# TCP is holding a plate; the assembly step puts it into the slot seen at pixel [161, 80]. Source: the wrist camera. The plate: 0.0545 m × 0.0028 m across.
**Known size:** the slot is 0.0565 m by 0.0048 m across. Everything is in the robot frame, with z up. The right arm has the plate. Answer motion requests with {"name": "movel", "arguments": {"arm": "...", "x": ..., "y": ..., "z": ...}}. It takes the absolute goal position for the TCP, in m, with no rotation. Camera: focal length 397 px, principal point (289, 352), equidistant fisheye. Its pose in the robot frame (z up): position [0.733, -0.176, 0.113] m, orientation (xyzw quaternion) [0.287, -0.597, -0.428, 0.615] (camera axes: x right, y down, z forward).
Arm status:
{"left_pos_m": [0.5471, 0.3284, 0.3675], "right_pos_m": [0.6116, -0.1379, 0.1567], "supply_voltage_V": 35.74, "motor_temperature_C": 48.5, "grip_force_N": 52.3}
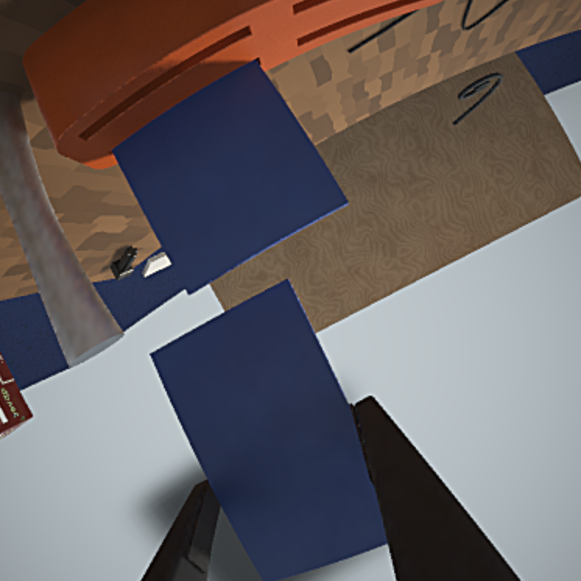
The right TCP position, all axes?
[0.6116, -0.1379, 0.1567]
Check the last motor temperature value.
48.5 C
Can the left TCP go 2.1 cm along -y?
{"name": "movel", "arguments": {"arm": "left", "x": 0.5471, "y": 0.3074, "z": 0.3675}}
